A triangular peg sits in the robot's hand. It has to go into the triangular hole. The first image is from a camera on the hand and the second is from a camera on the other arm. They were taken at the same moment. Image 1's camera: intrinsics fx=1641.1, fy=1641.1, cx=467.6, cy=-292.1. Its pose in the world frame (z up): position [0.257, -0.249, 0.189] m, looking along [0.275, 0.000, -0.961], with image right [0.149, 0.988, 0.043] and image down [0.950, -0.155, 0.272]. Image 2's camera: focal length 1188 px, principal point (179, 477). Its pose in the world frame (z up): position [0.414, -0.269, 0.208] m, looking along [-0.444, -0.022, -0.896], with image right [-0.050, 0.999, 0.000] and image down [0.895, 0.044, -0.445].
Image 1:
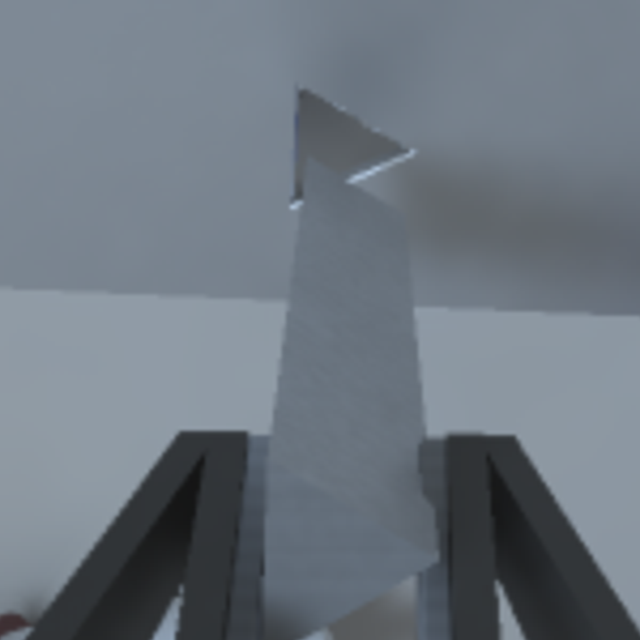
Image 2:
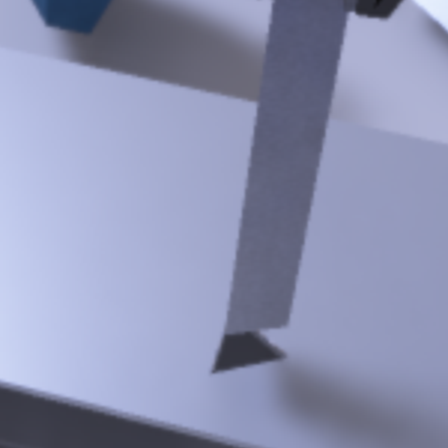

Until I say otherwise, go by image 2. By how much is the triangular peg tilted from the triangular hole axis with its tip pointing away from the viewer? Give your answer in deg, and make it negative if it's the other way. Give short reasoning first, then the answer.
If it were straight, the triangular peg would be seen about 34° from end-on
It's seen about 52° from end-on
Its rear end leans 52 - 34 = 18° away from the viewer, so its tip points toward the viewer
So: -18

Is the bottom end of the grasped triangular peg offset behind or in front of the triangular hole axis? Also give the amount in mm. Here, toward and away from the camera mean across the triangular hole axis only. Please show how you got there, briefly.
Image 2: tip at (249, 318), triangular hole at (243, 345)
Image 1: tip at (338, 213), triangular hole at (334, 149)
Let g be the gap along the axis, d the offset away from image 2's camera, and s the offset to the right in image 2
s ≈ 0.5 mm
In image 2 it looks 3.5 mm out along the axis: 0.54 g + 0.84 d = 3.5
In image 1 it looks 4.7 mm out along the axis: 0.51 g - 0.84 d - 0.15 s = 4.7
Solving: g = 7.9 mm, d = -0.9 mm
So: in front, 0.9 mm
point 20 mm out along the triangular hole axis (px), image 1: (324, 303)
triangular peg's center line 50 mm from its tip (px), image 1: (324, 514)
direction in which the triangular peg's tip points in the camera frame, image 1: [-0.07, 0.03, 1.00]
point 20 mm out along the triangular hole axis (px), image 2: (252, 255)
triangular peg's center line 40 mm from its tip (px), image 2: (298, 20)
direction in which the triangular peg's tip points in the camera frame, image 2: [-0.08, 0.69, 0.72]
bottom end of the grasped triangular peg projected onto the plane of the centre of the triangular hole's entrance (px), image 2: (246, 351)
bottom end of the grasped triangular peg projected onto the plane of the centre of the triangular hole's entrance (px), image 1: (341, 158)

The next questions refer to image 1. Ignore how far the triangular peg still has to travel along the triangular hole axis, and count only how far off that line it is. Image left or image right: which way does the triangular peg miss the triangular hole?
Image right

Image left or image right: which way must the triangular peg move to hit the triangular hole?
Image left
